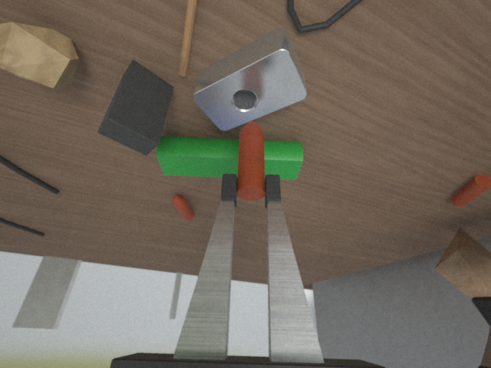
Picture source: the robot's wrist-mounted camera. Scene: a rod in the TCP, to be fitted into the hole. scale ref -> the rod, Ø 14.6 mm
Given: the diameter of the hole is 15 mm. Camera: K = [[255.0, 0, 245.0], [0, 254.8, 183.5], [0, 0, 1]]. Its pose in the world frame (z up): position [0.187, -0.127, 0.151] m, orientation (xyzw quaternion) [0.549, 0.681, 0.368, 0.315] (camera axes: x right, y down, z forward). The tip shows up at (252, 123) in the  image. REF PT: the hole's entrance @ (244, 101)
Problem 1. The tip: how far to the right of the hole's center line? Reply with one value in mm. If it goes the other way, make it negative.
+4.9
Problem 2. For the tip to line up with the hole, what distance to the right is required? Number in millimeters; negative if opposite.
-4.9
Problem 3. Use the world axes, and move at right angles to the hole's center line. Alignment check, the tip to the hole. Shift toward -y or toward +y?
-y
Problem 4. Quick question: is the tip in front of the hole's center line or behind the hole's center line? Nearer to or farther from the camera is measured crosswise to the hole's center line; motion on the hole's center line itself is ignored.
Behind
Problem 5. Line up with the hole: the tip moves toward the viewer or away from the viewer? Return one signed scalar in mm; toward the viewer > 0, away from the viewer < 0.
+9.1
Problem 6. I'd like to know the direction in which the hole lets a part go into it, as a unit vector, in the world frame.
[0.00, 0.00, -1.00]
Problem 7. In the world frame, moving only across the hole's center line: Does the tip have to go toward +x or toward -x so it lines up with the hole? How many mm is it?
8.0 mm -x
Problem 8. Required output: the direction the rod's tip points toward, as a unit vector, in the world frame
[0.00, 0.00, -1.00]
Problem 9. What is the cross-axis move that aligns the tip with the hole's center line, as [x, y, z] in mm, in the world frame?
[-8.0, -6.5, 0.0]
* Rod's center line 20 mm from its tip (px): (251, 149)
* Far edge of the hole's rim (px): (244, 110)
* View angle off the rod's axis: 45 degrees
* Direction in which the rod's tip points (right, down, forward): [0.03, -0.85, 0.53]
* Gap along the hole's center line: 9.8 mm
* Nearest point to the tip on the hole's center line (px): (244, 112)
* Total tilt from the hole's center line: 0 degrees
